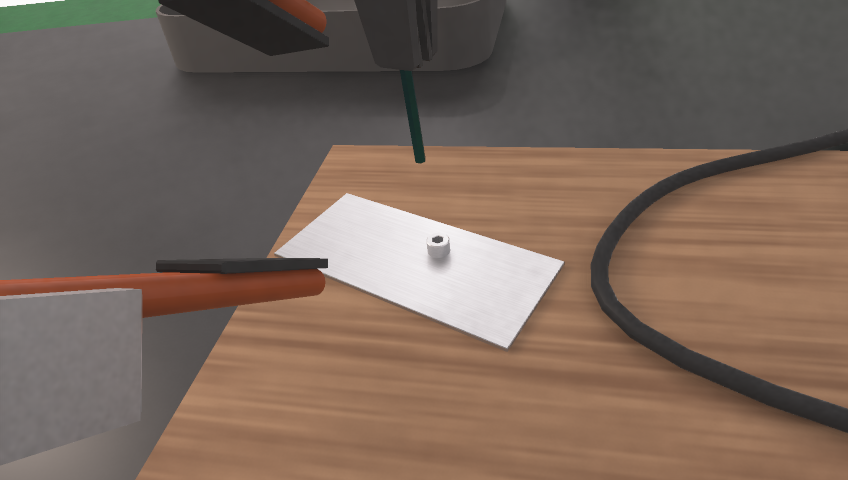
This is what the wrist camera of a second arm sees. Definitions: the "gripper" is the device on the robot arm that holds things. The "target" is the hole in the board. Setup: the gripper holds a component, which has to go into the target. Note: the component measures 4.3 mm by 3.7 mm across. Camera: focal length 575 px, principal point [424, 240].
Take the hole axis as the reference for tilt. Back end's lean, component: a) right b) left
b

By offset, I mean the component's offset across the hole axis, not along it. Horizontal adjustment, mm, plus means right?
3.5 mm

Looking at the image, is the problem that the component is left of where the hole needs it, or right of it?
It's left of it.
